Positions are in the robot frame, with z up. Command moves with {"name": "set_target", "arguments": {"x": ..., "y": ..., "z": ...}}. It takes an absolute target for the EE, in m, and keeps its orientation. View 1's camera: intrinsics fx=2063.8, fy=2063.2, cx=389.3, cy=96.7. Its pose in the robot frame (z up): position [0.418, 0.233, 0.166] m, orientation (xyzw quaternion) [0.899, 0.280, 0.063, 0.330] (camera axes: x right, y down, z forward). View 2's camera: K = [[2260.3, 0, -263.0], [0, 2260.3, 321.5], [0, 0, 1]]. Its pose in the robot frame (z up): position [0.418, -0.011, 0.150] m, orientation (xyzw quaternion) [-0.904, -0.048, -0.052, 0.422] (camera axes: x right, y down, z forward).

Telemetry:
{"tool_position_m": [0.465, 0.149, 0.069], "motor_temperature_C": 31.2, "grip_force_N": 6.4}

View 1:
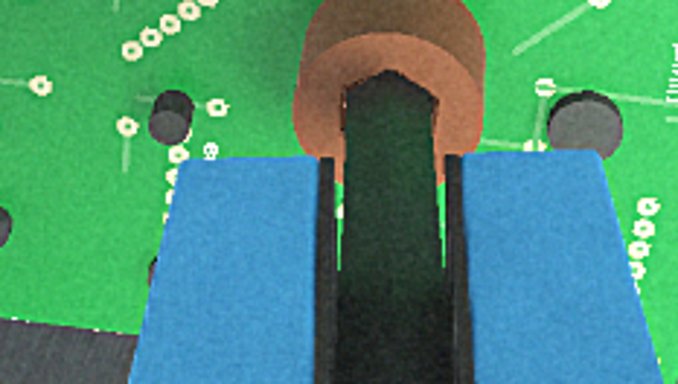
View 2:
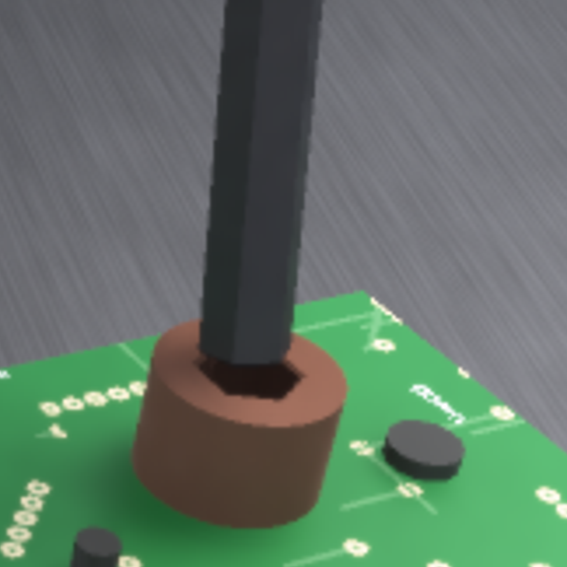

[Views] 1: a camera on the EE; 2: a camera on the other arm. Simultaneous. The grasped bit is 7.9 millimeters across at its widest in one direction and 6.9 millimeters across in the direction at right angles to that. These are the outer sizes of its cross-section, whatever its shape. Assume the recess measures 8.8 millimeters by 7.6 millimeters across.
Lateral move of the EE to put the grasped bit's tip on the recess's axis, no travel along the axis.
{"name": "set_target", "arguments": {"x": 0.465, "y": 0.148, "z": 0.069}}
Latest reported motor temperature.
31.2 C
